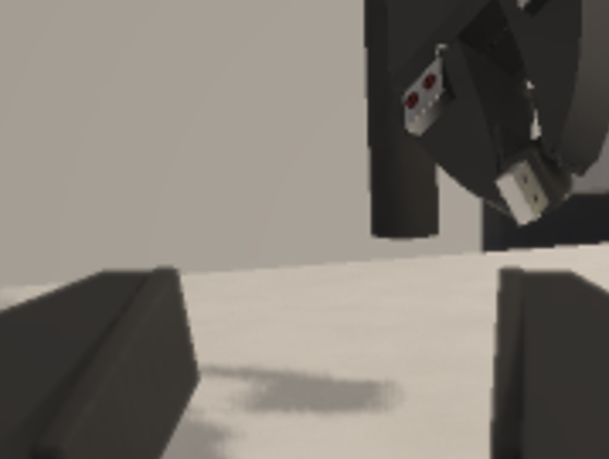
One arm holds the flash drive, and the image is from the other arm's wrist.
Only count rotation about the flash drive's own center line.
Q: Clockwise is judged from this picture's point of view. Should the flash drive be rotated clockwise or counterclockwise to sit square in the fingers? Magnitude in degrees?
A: Counterclockwise, 16°
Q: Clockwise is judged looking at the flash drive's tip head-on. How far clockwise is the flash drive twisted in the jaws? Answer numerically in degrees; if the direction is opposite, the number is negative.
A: 16
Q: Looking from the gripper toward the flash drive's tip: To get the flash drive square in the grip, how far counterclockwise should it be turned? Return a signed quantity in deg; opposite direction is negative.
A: -16
